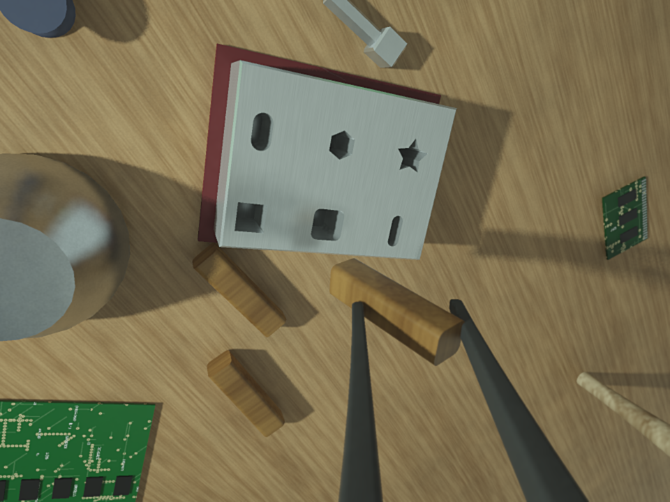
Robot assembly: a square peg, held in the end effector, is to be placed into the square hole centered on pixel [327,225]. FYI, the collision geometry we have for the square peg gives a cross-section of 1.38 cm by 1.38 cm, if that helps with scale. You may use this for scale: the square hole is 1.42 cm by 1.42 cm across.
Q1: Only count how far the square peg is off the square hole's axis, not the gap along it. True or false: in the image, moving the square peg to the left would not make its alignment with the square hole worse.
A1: False

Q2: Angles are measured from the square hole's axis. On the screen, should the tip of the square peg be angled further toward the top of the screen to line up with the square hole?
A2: No

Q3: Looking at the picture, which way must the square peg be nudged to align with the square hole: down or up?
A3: Up

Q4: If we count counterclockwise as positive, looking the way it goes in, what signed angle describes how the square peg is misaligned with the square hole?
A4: 11°

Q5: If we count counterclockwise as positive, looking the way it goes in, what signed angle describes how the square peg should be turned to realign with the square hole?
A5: -11°

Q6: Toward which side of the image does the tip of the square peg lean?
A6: Left

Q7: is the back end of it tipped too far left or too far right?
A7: right
